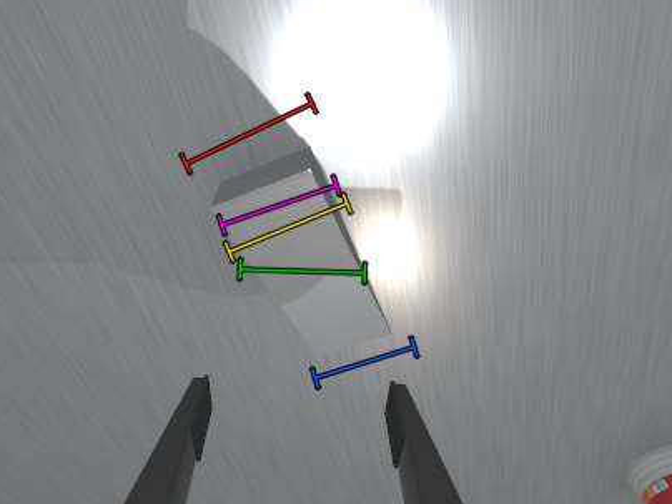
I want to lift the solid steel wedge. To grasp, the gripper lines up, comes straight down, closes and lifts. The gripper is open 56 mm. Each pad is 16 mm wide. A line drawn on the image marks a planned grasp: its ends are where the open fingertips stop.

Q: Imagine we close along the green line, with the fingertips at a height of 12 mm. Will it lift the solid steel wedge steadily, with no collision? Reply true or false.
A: false
